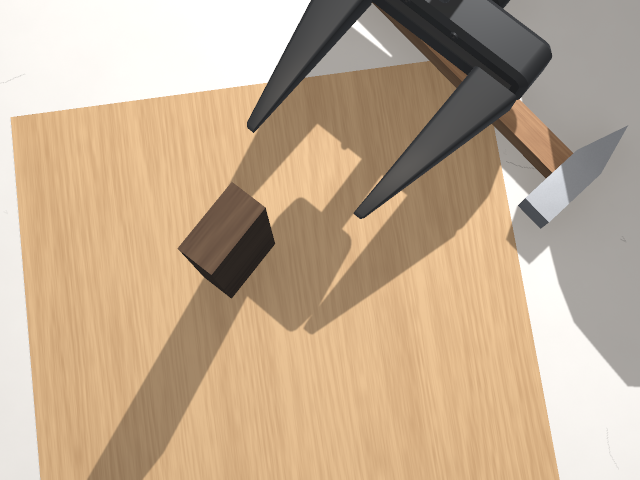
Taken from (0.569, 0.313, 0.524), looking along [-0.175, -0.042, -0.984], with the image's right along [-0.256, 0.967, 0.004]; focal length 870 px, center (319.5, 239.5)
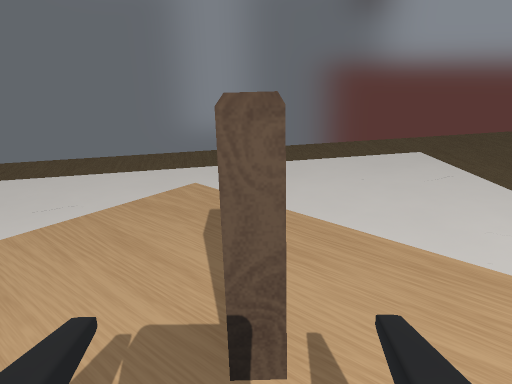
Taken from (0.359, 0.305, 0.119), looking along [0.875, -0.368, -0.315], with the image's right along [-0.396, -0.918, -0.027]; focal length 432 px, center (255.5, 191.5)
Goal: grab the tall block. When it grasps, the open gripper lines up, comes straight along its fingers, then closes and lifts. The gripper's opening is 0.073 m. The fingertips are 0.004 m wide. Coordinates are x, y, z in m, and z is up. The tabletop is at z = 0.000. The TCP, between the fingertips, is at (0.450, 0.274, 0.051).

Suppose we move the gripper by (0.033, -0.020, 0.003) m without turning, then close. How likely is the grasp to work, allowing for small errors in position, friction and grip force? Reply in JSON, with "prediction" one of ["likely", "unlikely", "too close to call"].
{"prediction": "too close to call"}

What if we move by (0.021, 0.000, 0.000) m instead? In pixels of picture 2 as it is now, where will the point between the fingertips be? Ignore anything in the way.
(210, 284)

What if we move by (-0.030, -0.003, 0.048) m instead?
(302, 166)

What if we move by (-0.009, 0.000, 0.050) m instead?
(240, 136)

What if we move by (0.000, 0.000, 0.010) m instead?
(232, 286)

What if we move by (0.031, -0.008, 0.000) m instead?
(225, 263)

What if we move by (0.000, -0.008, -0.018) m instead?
(264, 369)

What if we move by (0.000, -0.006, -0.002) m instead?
(256, 321)
